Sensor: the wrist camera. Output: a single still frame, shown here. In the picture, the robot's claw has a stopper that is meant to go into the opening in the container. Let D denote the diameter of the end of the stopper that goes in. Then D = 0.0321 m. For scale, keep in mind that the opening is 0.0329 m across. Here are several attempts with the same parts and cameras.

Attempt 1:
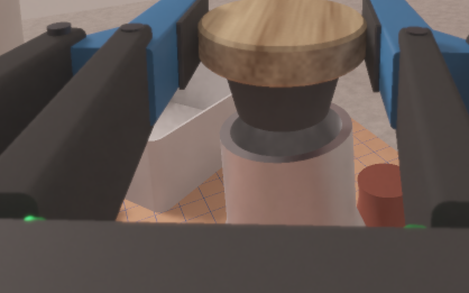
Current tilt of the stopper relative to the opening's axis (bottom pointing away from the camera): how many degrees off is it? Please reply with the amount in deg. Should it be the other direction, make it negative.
+2

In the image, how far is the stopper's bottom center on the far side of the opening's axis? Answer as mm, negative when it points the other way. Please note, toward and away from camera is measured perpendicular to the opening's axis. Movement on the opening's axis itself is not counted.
-6.3

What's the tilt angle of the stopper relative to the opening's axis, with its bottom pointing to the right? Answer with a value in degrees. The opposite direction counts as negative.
-3
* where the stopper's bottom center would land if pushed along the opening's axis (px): (285, 136)
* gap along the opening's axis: 8.7 mm

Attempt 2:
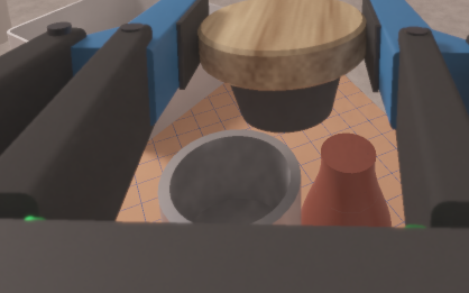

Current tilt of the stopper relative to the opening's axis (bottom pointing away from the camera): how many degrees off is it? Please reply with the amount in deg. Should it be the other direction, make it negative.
-8

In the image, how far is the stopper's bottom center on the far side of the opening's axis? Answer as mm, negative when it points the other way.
+6.3

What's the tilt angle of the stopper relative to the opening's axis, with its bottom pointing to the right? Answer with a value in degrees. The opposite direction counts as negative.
+2
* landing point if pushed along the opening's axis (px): (287, 155)
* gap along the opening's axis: 17.1 mm

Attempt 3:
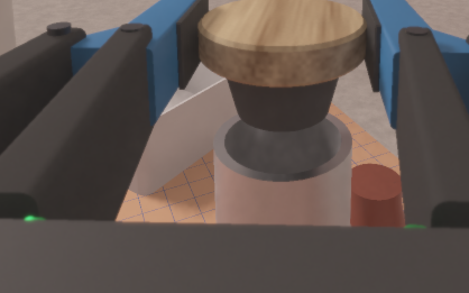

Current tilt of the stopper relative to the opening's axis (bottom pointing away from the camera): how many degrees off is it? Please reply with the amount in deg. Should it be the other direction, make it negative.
0

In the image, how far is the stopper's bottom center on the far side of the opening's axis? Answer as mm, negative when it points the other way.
0.0

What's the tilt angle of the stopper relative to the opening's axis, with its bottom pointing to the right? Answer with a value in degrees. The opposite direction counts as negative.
0
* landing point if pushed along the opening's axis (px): (283, 137)
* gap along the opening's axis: 9.2 mm

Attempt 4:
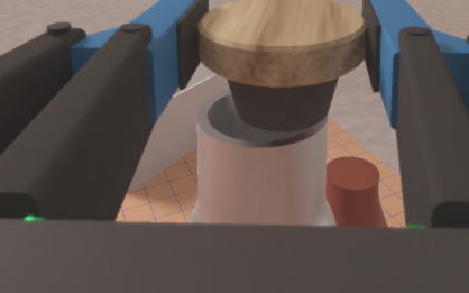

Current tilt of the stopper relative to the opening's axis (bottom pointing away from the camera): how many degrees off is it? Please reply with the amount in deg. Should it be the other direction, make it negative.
+1

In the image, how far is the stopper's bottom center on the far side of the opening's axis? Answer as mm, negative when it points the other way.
-9.5

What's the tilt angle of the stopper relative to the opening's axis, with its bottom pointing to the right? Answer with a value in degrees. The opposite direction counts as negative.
+1
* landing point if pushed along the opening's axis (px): (282, 128)
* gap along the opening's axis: 6.2 mm

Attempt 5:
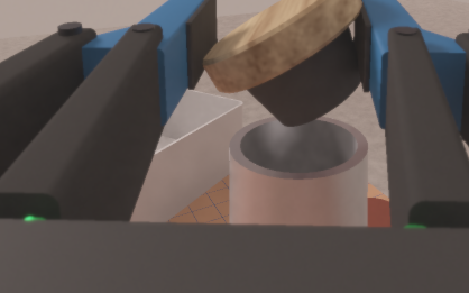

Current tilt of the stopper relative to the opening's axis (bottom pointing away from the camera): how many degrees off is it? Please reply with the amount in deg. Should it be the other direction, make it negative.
0

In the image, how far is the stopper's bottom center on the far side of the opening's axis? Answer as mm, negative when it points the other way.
-3.3

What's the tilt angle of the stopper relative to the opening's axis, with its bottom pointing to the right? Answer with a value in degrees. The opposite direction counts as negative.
+30
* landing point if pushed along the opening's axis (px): (321, 148)
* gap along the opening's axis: 14.5 mm

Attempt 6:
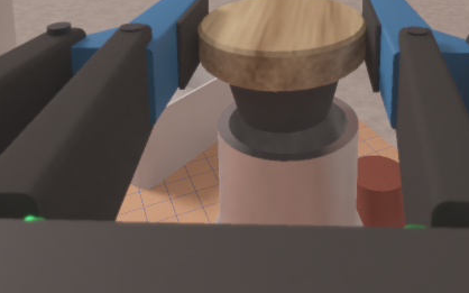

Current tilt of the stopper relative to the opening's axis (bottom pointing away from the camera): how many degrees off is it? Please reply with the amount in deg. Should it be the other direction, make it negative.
+2

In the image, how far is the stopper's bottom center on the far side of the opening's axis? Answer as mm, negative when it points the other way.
+1.8

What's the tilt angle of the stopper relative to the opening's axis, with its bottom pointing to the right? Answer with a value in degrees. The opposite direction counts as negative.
+1
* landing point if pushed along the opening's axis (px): (284, 116)
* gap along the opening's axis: 2.8 mm

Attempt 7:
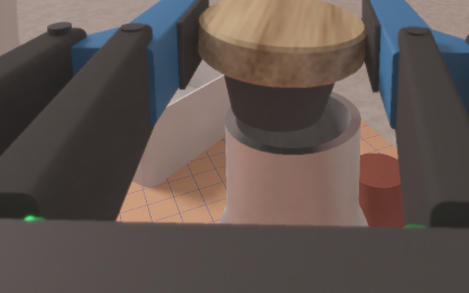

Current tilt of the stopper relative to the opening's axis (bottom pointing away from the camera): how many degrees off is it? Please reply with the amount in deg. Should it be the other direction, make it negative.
0

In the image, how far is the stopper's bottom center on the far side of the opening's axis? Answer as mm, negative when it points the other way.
-3.5

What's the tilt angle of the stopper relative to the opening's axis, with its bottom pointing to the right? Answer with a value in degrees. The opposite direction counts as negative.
-4
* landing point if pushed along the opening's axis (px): (277, 121)
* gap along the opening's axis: 4.5 mm

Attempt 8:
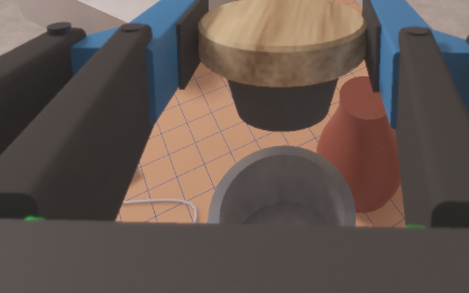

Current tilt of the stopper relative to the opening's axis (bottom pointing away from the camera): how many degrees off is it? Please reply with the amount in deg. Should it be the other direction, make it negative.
-23

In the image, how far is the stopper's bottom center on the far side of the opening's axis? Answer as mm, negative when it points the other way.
+19.4

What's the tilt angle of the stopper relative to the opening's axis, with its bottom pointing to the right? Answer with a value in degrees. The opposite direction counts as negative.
-2
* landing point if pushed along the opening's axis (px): (284, 145)
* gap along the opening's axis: 17.3 mm
